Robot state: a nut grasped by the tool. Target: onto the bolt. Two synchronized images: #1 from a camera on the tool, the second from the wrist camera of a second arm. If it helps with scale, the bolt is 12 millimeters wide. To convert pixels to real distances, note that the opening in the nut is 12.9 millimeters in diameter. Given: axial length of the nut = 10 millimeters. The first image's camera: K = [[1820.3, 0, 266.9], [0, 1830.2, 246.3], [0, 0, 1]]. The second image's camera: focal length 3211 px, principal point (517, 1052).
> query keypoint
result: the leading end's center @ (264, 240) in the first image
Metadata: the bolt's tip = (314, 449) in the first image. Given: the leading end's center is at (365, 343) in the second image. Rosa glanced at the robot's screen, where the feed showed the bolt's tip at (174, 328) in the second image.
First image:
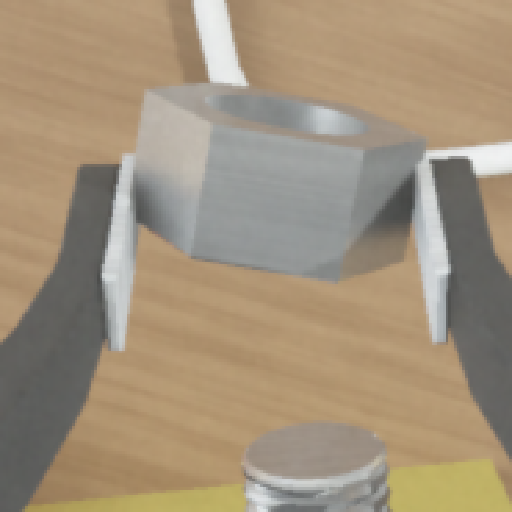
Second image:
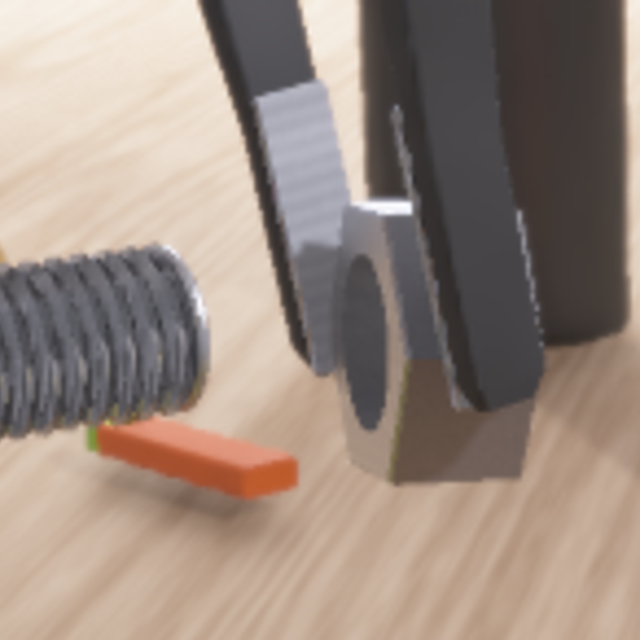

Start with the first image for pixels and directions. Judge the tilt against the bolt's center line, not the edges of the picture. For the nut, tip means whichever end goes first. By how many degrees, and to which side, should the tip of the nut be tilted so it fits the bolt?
14° to the right
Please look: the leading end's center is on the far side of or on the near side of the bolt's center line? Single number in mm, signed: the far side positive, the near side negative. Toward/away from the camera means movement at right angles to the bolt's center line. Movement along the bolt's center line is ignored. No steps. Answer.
3.6
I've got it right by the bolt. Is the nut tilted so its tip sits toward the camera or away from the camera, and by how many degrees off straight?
Tip toward the camera, 4°
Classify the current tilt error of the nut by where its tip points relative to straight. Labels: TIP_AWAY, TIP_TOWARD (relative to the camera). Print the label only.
TIP_TOWARD
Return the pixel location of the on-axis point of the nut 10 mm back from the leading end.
(286, 116)
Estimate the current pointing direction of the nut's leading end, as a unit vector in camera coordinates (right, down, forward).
[-0.17, 0.96, 0.24]
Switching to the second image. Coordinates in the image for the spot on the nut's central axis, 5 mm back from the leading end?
(430, 340)
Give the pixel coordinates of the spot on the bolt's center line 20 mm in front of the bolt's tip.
(421, 291)
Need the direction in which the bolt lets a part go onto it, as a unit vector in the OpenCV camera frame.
[-0.85, 0.24, -0.47]
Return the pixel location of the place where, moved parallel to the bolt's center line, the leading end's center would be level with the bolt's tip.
(163, 374)
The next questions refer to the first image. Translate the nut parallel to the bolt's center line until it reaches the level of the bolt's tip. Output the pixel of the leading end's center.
(279, 434)
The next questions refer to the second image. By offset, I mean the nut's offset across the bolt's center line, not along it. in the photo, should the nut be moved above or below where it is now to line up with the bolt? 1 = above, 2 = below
1
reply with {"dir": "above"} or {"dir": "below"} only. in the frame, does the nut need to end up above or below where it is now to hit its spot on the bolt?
{"dir": "above"}
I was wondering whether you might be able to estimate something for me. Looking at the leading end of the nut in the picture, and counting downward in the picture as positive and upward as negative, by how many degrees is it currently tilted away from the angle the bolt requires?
-6°
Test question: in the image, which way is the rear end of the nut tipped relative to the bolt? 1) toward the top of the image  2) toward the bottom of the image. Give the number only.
2
